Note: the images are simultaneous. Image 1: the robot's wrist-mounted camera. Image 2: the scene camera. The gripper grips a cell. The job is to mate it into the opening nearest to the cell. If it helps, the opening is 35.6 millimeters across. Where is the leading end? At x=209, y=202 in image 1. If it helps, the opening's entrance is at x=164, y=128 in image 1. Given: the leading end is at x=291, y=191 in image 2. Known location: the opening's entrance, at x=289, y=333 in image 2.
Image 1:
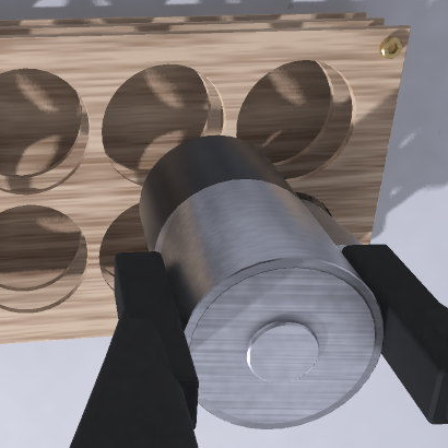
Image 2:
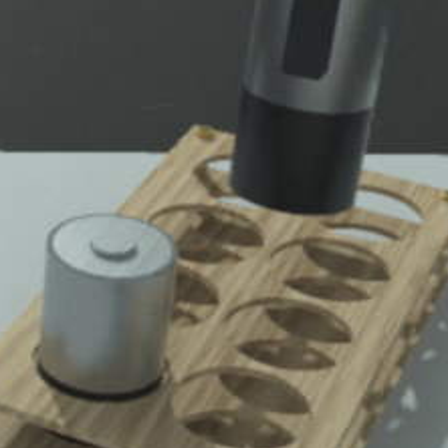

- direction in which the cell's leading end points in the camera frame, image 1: [-0.02, -0.44, 0.90]
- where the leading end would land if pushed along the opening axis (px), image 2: x=269, y=327
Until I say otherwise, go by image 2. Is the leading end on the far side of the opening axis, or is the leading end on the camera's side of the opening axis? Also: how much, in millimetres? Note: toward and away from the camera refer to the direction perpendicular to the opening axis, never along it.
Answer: 1.0 mm to the far side
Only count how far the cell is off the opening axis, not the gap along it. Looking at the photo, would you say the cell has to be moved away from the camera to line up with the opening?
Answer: No
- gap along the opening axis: 42.5 mm
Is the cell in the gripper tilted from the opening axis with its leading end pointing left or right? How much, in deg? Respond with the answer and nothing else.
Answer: 1° left
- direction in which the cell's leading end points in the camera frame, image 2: [-0.10, 0.91, 0.41]
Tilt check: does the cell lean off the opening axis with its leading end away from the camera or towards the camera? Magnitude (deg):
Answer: 7° towards
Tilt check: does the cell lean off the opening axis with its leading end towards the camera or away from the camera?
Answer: towards
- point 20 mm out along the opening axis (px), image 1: x=184, y=150
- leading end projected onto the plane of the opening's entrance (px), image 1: x=164, y=147
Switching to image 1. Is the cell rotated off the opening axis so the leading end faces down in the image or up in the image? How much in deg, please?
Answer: 1° up
